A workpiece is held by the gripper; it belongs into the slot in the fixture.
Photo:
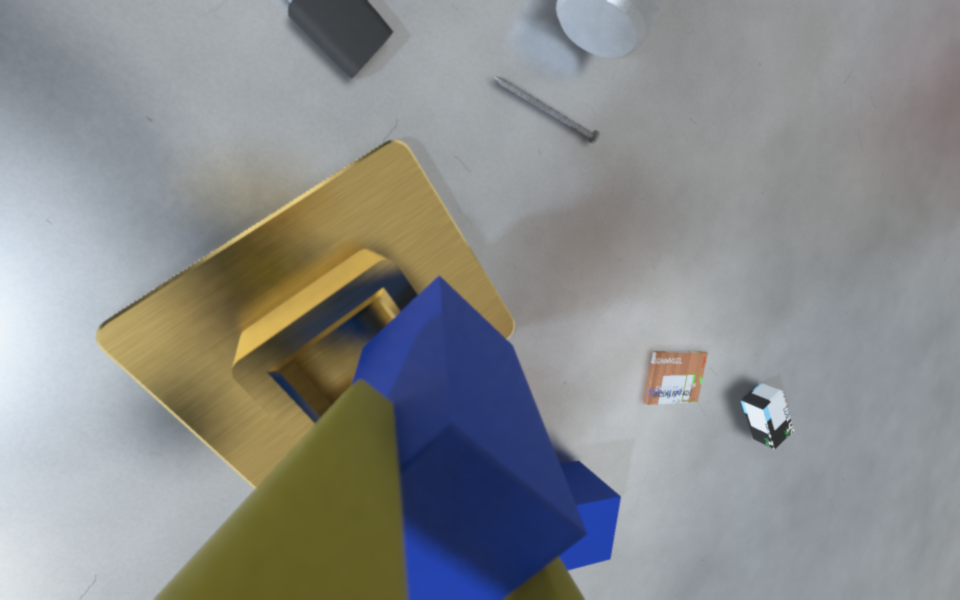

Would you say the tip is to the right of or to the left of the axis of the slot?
Right
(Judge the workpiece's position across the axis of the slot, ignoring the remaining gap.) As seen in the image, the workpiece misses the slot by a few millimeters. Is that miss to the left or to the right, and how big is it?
To the right, 17.2 mm
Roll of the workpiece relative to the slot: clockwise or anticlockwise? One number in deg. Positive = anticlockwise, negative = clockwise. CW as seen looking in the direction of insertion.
13
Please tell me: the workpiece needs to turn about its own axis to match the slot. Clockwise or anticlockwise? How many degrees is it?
Clockwise, 13°
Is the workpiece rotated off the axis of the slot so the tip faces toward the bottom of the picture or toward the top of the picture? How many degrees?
Up, 8°
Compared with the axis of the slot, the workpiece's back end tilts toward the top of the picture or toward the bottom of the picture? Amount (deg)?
Down, 8°
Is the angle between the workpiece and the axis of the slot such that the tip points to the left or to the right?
Right
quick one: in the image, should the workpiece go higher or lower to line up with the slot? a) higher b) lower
b
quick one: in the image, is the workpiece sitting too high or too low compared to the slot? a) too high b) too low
a
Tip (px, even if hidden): (439, 345)
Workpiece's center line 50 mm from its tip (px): (446, 491)
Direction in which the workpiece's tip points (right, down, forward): [-0.11, -0.35, 0.93]
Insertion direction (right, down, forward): [-0.40, -0.19, 0.90]
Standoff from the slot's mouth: 5.5 mm
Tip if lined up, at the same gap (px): (371, 385)
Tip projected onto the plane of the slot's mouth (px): (432, 339)
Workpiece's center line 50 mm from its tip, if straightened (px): (543, 437)
